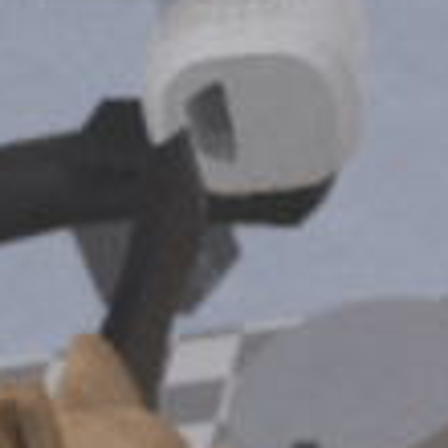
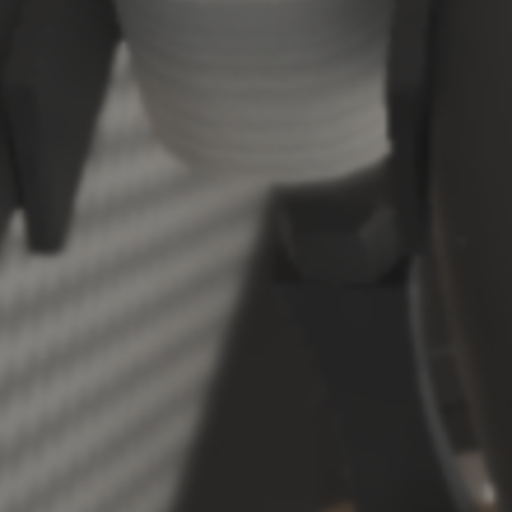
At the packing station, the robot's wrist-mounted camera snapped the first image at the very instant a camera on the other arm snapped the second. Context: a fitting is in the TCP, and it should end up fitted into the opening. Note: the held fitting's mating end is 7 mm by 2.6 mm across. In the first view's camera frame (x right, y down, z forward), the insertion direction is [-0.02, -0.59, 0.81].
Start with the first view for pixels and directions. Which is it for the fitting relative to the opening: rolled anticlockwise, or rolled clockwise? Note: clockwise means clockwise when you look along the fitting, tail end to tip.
Anticlockwise
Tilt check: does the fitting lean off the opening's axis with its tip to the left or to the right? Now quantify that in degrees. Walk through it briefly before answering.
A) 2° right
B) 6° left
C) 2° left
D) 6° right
Tip at (183, 161)
30 mm back along its center line: (129, 365)
If it were straight, that would be at (143, 389)
The difference has a component of 17.1 px to the left
At about 15.0 px/mm, that's 17.1 / 15.0 = 1.1 mm
Its tail end leans asin(1.1 / 30) = 2° that way, so its tip points to the right
So: A
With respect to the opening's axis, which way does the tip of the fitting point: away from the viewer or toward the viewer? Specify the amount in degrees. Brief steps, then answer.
If it were straight, the fitting would be seen about 31° from end-on
It's seen about 28° from end-on
Its tail end leans 31 - 28 = 3° toward the viewer, so its tip points away from the viewer
So: 3° away
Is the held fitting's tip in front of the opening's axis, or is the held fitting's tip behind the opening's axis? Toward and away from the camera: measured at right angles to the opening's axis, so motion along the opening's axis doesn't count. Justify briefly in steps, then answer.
The first view: tip at (183, 161), opening at (210, 124)
The second view: tip at (329, 216), opening at (288, 115)
Let g be the gap along the axis, d the offset away from the first view's camera, and s the offset to the right in the first view
s ≈ -1.6 mm
In the first view it looks 3.2 mm out along the axis: 0.51 g + 0.86 d + 0.01 s = 3.2
In the second view it looks 1.2 mm across the axis (right is positive): -1.0 d - 0.08 s = 1.2
Solving: g = 8.1 mm, d = -1.1 mm
So: In front
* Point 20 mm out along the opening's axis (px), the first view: (189, 258)
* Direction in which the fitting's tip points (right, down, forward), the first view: [0.00, -0.53, 0.85]
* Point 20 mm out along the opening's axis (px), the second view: (323, 306)
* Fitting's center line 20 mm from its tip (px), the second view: (381, 397)
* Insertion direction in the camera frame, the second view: [0.00, -0.69, -0.73]
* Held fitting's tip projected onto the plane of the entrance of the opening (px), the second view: (314, 133)
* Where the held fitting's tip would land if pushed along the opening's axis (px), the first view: (193, 109)
